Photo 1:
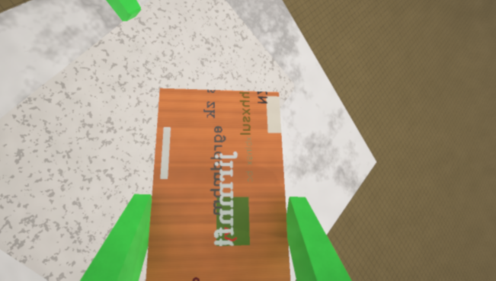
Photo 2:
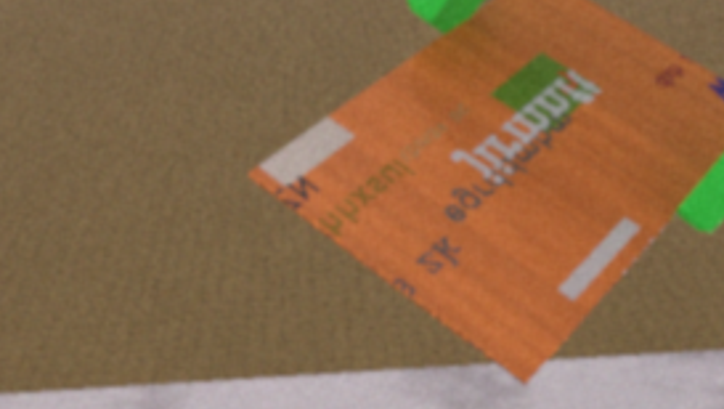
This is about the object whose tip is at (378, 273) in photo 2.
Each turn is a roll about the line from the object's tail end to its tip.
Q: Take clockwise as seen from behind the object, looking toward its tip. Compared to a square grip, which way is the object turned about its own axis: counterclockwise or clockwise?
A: clockwise
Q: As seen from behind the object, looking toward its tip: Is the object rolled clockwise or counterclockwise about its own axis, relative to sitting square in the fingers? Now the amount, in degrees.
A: clockwise, 4.8°
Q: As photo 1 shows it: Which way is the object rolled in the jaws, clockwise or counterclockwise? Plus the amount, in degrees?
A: clockwise, 4.8°
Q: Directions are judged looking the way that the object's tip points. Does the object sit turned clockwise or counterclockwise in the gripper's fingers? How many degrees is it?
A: clockwise, 4.8°
